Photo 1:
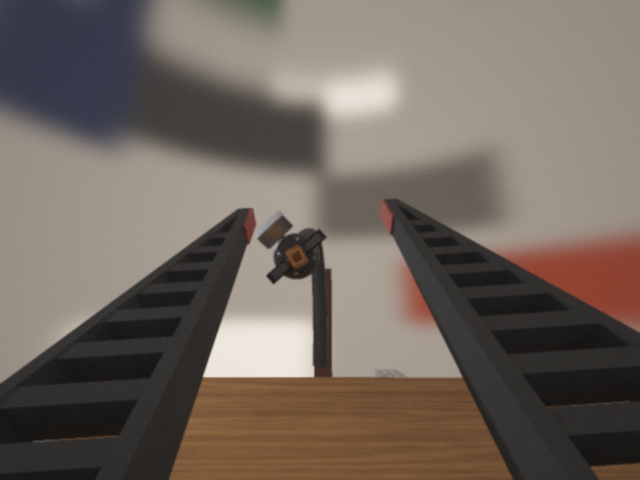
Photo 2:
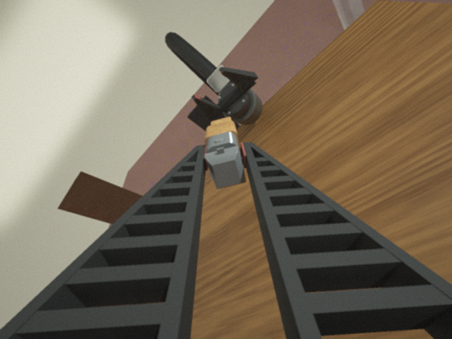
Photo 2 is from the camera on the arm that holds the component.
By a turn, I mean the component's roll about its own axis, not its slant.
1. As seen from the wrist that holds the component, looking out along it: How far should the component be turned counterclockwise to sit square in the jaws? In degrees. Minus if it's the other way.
-12

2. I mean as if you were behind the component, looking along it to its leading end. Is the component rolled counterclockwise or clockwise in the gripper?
counterclockwise

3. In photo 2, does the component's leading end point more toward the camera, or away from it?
away

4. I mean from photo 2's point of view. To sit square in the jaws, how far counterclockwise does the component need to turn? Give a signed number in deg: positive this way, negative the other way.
-12

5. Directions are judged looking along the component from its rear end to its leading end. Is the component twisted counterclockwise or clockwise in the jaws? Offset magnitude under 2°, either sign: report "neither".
counterclockwise
